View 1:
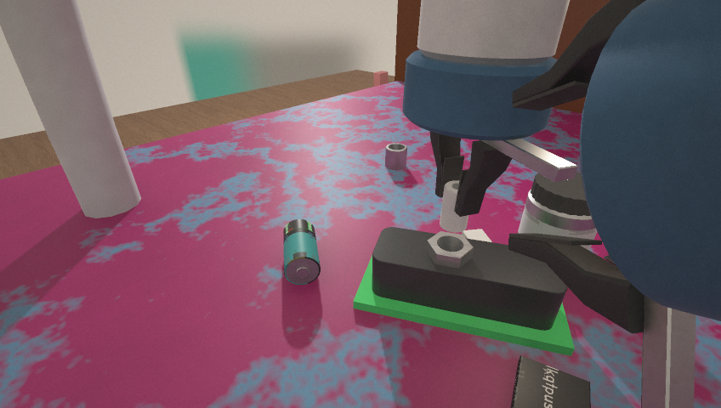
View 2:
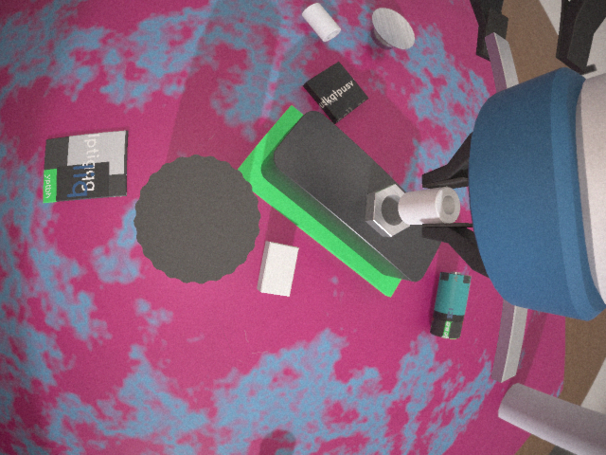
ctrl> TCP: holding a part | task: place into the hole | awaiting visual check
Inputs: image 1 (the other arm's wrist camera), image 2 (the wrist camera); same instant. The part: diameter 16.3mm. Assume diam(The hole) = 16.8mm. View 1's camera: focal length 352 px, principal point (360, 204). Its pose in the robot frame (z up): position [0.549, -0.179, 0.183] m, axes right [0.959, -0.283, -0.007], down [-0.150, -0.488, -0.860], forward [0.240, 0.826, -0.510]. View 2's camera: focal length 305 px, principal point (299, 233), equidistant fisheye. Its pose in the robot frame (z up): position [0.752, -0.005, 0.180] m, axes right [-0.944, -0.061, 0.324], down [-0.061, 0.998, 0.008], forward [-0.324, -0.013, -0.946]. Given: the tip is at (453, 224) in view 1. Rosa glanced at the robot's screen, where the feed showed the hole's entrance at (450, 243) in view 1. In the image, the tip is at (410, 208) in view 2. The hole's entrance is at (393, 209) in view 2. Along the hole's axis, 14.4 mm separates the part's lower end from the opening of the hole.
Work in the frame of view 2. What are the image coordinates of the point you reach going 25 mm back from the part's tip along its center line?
(446, 205)
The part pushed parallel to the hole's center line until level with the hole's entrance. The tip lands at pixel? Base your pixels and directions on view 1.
(450, 243)
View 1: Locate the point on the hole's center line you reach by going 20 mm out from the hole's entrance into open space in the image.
(454, 217)
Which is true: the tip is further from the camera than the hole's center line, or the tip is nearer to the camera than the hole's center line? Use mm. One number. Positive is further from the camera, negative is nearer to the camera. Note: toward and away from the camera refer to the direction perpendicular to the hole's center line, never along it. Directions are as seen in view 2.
0.1
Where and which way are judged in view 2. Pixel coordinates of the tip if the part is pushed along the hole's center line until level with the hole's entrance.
(393, 209)
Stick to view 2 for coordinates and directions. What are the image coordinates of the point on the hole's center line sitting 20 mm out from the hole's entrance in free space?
(417, 207)
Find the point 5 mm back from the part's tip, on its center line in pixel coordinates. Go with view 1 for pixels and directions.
(454, 218)
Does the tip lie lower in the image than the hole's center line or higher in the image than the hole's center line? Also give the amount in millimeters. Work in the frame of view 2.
0.0 mm
